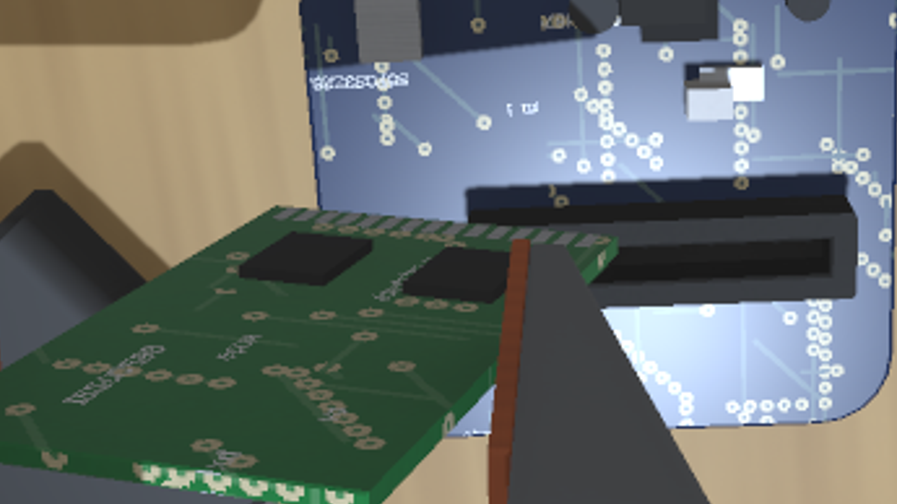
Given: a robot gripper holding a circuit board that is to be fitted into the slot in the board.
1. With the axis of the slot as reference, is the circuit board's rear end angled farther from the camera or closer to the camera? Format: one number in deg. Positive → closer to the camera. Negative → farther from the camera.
-1

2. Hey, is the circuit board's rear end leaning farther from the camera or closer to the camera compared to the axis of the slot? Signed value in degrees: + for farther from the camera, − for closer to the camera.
1

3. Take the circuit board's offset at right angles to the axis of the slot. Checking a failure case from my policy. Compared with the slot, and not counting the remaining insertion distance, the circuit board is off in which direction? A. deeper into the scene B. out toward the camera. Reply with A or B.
B

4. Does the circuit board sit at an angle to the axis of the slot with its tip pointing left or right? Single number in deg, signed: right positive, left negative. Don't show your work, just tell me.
17

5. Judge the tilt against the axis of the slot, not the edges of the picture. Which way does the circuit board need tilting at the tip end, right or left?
Left

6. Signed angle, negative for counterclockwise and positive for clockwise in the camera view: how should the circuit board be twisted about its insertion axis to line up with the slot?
-2°

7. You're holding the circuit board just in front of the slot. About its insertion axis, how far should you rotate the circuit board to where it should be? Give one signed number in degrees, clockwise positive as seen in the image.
-2°

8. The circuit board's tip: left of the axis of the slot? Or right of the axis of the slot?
left

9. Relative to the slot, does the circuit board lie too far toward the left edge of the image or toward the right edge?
It lies too far toward the left edge.
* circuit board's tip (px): (442, 228)
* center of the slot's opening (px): (662, 263)
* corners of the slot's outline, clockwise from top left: (492, 253), (831, 239), (830, 274), (494, 288)
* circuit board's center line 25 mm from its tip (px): (322, 320)
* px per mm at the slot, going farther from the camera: 9.4
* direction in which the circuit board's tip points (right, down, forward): [0.30, -0.34, 0.89]

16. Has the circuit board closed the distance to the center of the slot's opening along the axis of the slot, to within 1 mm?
no
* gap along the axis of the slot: 22 mm
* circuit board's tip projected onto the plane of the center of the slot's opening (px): (458, 166)
